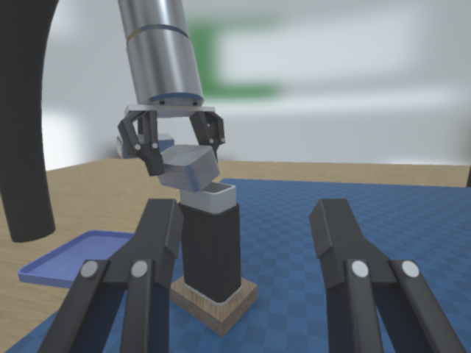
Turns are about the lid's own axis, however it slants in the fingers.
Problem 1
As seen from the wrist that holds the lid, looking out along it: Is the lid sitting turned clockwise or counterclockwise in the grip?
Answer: counterclockwise
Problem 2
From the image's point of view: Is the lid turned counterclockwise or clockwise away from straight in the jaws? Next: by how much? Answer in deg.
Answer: counterclockwise, 16°
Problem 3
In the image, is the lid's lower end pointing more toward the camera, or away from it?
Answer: away
